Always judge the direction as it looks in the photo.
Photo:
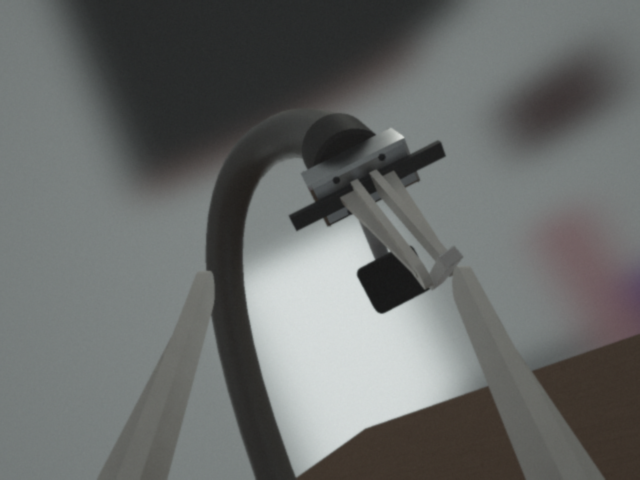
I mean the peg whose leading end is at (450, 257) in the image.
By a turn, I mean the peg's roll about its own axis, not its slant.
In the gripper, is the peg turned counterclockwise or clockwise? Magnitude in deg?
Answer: counterclockwise, 10.1°
